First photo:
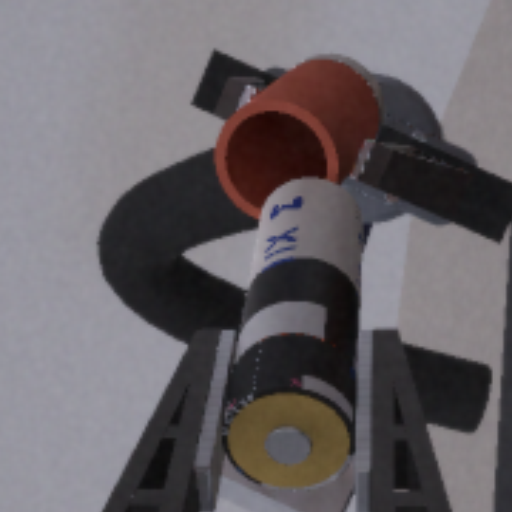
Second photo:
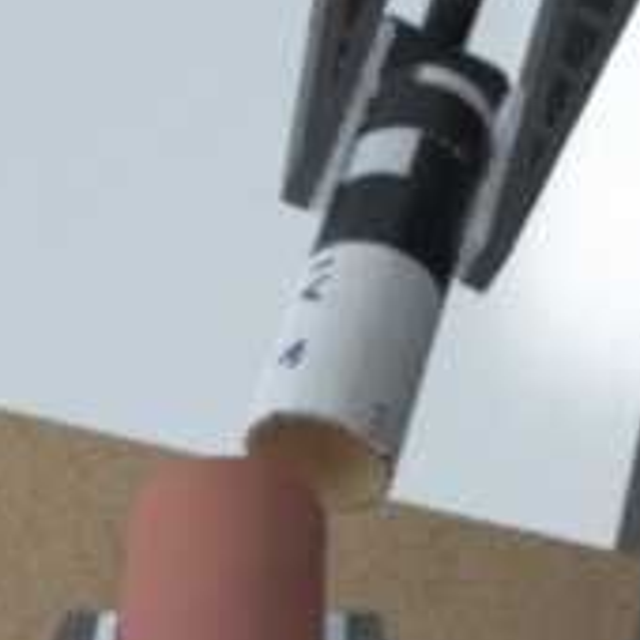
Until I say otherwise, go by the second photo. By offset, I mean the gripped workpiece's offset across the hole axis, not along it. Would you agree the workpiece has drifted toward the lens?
Yes
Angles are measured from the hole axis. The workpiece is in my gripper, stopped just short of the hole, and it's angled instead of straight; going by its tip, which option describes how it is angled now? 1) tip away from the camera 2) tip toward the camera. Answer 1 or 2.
1
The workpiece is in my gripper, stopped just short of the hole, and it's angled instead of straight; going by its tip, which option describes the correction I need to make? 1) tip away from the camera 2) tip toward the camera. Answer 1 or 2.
2
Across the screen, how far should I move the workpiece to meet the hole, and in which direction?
11.5 mm to the left
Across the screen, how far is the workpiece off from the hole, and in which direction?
11.5 mm to the right
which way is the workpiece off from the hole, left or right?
right
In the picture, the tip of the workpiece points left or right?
left
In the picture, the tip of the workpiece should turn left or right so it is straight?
right
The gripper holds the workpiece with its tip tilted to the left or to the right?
The tip is tilted to the left.
